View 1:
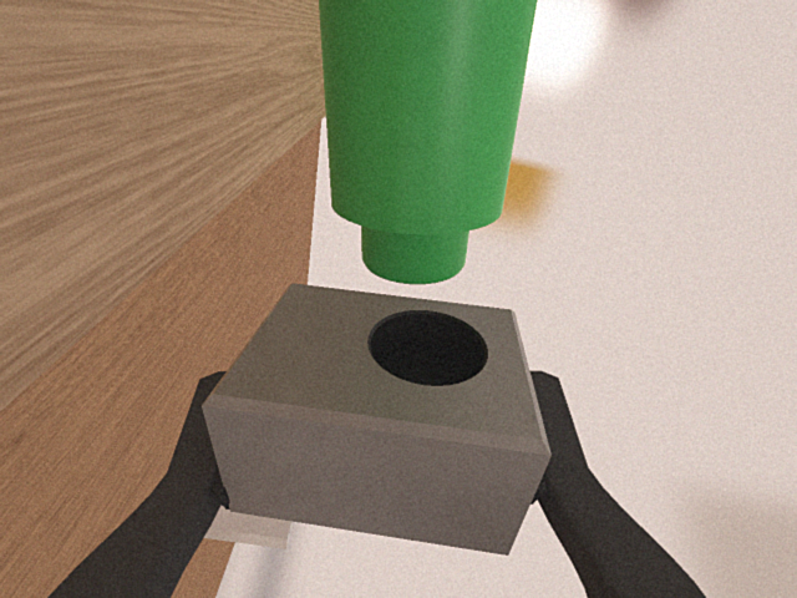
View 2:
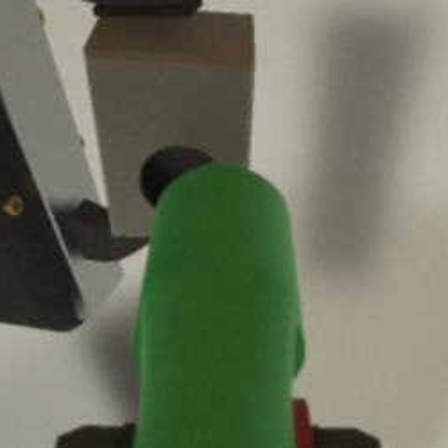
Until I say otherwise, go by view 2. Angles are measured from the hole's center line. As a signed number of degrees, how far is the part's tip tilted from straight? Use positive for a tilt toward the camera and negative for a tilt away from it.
-3°

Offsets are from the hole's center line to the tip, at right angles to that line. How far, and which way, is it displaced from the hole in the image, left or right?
8.8 mm right

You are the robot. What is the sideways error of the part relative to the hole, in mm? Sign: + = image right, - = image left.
+8.8 mm

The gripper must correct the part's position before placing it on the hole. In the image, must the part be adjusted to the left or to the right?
To the left

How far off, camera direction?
4.6 mm too close to the camera.

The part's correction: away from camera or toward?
Away from the camera.
